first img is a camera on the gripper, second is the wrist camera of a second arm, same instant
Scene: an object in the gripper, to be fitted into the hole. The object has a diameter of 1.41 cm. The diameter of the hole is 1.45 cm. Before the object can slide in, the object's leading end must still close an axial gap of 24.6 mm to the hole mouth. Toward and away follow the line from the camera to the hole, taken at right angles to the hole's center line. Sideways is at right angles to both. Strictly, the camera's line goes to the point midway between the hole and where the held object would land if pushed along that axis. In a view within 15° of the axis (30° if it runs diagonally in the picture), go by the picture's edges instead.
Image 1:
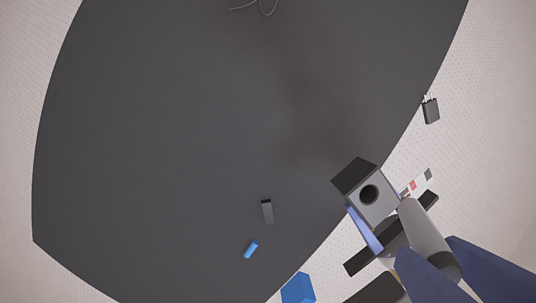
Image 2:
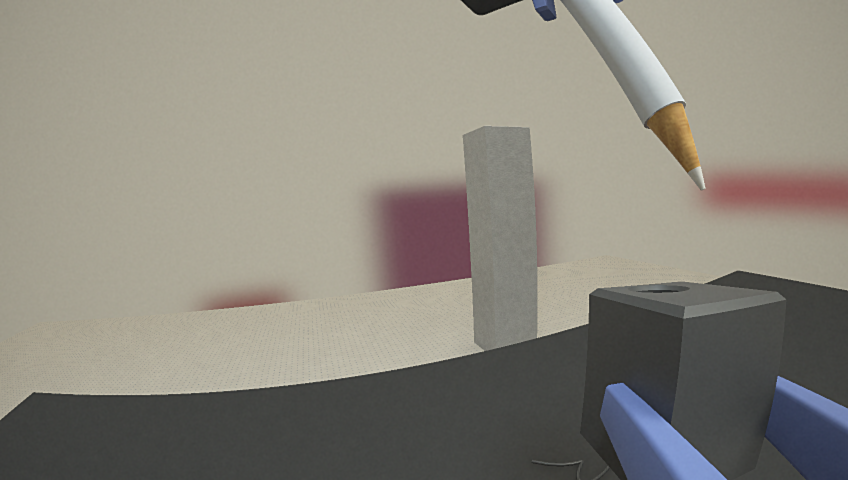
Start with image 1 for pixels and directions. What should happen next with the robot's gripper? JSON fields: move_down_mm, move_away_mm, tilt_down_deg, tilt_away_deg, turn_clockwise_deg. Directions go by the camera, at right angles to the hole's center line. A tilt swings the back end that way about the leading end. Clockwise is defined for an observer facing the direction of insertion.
{"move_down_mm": 11.8, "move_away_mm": -7.9, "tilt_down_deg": -11, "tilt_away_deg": 18, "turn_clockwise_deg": 0}
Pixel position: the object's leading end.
(402, 196)
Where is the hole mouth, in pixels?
(369, 194)
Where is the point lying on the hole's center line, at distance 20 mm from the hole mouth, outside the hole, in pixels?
(381, 204)
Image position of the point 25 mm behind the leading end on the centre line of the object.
(410, 211)
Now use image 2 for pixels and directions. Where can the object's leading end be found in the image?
(703, 189)
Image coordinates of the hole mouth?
(658, 288)
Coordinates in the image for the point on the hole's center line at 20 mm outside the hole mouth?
(656, 208)
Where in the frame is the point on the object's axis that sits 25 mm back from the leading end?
(660, 107)
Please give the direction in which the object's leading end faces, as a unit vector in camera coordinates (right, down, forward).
[0.29, 0.92, -0.26]
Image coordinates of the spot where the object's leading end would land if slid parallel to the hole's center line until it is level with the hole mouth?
(706, 285)
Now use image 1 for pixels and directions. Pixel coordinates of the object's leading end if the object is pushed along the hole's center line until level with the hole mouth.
(385, 186)
